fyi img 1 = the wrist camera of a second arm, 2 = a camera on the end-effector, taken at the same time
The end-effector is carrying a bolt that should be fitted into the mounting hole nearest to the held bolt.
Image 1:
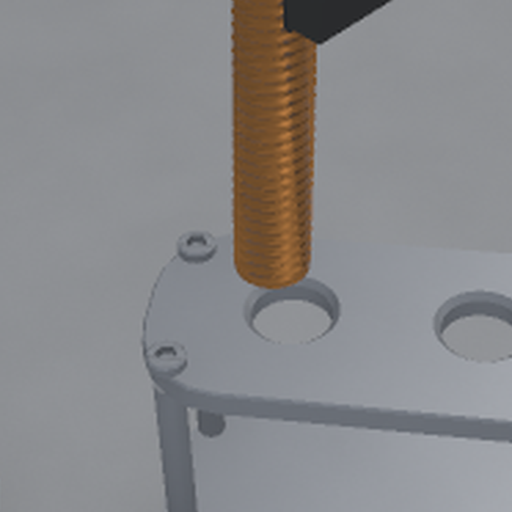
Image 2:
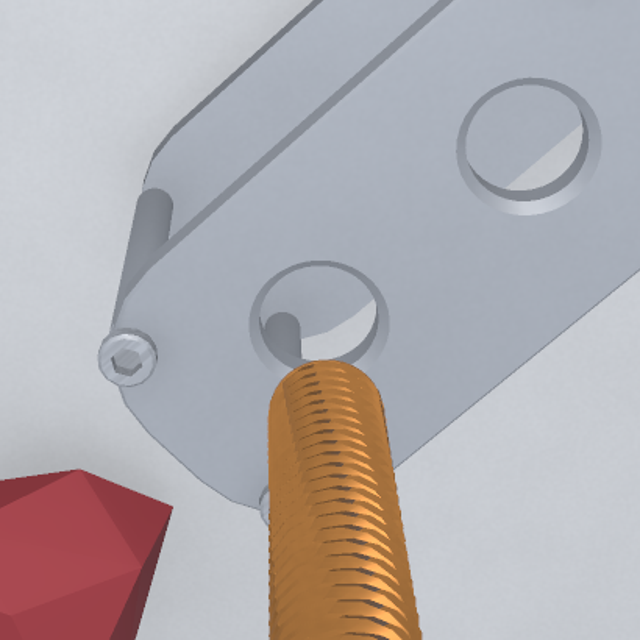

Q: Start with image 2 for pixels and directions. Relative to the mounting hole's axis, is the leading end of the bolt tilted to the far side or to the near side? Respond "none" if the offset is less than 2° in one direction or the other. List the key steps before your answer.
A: If it were straight, the bolt would be seen about 30° from end-on
It's seen about 26° from end-on
Its tail end leans 30 - 26 = 4° to the near side, so its leading end points to the far side
So: far side

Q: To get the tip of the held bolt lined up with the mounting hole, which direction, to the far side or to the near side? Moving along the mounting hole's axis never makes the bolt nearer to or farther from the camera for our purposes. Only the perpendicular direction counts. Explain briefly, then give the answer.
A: Image 2: leading end at [325, 410], mounting hole at [319, 325]
Image 1: leading end at [272, 265], mounting hole at [291, 309]
Let g be the gap along the axis, d the offset away from image 2's camera, and s the offset to the right in image 2
s ≈ 0.0 mm
In image 2 it looks 8.6 mm out along the axis: 0.44 g + 0.9 d = 8.6
In image 1 it looks 6.8 mm out along the axis: 0.71 g - 0.47 d - 0.52 s = 6.8
Solving: g = 12.0 mm, d = 3.7 mm
So: near side

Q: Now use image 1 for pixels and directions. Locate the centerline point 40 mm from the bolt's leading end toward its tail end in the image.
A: [274, 45]

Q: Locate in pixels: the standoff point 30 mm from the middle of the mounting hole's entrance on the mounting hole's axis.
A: [286, 163]

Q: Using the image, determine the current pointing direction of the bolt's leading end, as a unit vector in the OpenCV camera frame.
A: [0.02, 0.82, 0.58]

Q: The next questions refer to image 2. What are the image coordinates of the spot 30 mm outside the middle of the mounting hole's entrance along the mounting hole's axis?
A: [331, 475]

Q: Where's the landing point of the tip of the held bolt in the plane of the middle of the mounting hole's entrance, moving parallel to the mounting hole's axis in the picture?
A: [321, 355]

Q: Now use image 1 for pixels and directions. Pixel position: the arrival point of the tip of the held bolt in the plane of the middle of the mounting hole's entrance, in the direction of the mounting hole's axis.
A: [274, 320]

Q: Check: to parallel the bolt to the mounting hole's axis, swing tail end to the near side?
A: yes

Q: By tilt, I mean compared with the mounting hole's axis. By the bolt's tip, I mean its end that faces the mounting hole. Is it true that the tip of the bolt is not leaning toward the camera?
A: No

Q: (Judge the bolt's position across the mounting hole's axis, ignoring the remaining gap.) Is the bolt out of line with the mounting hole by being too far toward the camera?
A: Yes

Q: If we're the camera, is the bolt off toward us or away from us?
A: toward us
